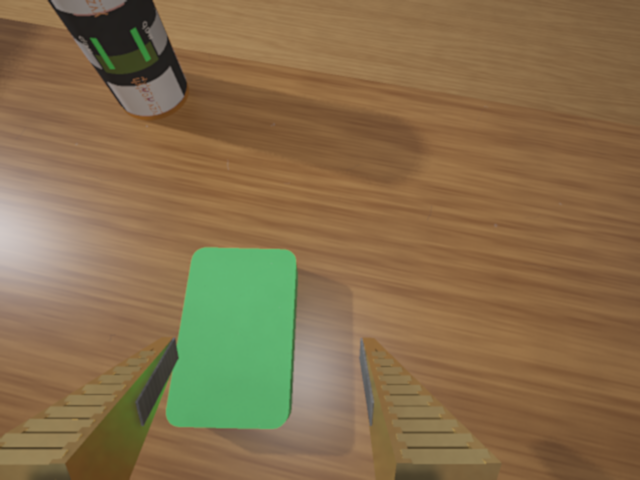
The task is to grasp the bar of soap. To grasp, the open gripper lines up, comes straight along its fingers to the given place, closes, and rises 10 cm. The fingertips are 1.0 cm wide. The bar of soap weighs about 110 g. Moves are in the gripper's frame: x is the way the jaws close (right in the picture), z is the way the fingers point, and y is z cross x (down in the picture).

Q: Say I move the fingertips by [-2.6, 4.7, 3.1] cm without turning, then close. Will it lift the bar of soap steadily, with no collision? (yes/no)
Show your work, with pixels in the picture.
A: Open fingertips: [162, 382] and [298, 382]
Their height above the table: 1.7 cm
Way in: clear.
The fingers overlap it by 1.8 cm from their tips.
Width at the pads: 5.7 cm
Once gripped, the pads press on it head-on.
Weight: about 110 g
Center of mass: [241, 333]
The pads can hold that.
Answer: yes

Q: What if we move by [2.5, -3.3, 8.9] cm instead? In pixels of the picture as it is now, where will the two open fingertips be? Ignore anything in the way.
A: [269, 198] and [388, 199]

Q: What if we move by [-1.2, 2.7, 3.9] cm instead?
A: [188, 339] and [324, 339]
